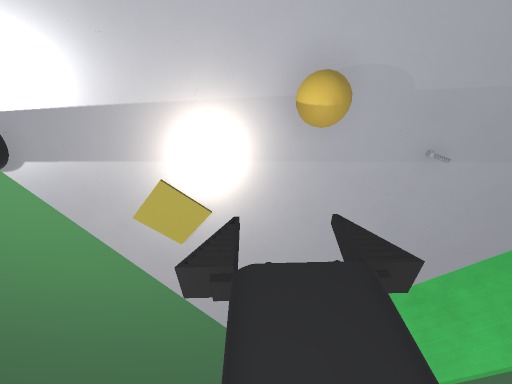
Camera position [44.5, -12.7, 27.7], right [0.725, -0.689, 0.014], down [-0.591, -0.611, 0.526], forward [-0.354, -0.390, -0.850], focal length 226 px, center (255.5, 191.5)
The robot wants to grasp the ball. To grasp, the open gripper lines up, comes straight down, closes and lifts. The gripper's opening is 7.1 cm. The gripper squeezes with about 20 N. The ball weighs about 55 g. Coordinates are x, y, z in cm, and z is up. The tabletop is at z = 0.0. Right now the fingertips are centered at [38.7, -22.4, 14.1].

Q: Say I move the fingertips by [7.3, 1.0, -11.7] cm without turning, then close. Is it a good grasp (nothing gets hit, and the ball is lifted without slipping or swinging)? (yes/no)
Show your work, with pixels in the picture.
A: Open fingertips: [285, 109] and [351, 107]
Their height above the table: 2.3 cm
Way in: clear.
The fingers overlap it by 3.2 cm from their tips.
Width at the pads: 5.4 cm
Once gripped, the pads press on it about 10° from head-on.
Weight: about 55 g
Center of mass: [323, 99], 1.0 cm horizontally from the middle of where it's gripped
The pads can hold that.
Answer: yes

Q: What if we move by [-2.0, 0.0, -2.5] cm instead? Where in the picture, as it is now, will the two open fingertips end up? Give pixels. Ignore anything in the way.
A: [225, 215] and [304, 213]

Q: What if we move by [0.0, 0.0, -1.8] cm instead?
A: [240, 207] and [325, 205]

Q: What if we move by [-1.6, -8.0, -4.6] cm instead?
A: [283, 243] and [347, 241]

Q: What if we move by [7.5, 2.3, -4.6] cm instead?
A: [287, 116] and [377, 114]

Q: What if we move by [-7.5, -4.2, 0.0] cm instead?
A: [216, 288] and [290, 286]

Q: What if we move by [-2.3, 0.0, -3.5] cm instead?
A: [224, 210] and [299, 209]

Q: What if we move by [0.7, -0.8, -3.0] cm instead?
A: [253, 200] and [333, 198]
